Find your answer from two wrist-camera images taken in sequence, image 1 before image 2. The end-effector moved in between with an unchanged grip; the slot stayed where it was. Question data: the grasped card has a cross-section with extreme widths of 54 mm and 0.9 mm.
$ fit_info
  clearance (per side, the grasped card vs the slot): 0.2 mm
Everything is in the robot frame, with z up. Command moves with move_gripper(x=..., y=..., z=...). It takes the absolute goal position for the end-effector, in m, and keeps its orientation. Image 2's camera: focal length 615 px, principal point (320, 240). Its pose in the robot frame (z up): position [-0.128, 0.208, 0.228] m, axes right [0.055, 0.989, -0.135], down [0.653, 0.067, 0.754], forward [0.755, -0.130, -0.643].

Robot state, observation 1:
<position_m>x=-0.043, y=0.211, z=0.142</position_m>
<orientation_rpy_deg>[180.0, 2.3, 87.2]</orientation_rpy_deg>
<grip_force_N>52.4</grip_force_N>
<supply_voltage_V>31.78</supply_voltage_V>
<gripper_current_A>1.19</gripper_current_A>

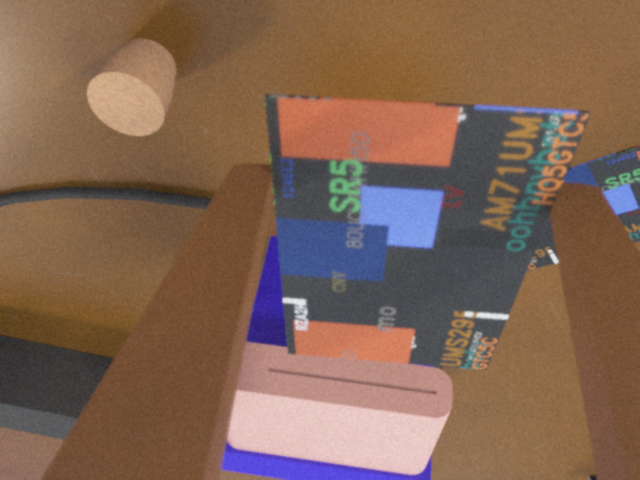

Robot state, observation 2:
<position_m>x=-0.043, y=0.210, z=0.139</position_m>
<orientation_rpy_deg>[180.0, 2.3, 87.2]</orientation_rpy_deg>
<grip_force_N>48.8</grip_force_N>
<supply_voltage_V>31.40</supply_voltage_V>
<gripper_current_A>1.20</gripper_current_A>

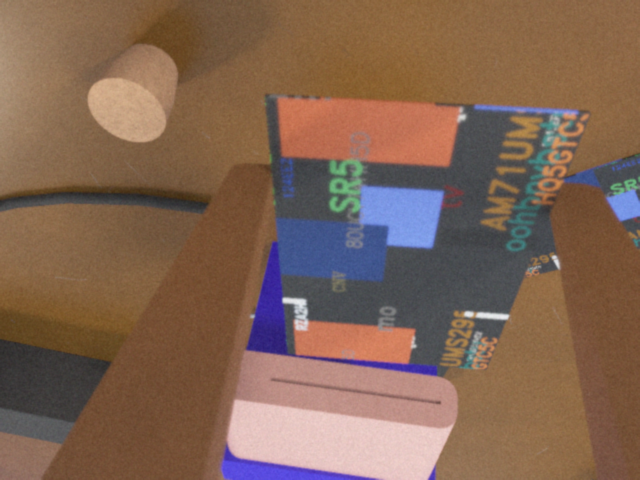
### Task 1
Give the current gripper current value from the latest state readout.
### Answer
1.20 A
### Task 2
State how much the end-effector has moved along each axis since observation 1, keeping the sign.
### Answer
x=0.000, y=-0.001, z=-0.003
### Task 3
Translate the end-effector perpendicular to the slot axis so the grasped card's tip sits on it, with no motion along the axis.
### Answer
move_gripper(x=-0.044, y=0.203, z=0.134)
